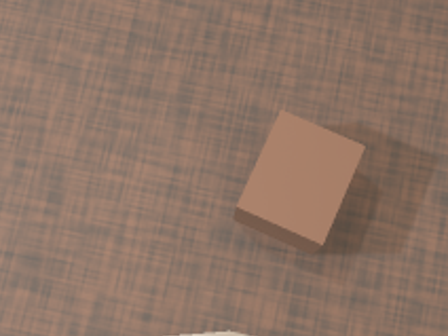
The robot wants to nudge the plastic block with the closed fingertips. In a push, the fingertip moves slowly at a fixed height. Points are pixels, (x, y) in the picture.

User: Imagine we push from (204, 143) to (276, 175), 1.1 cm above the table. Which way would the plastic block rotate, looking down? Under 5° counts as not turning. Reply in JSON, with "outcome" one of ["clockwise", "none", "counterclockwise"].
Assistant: {"outcome": "none"}
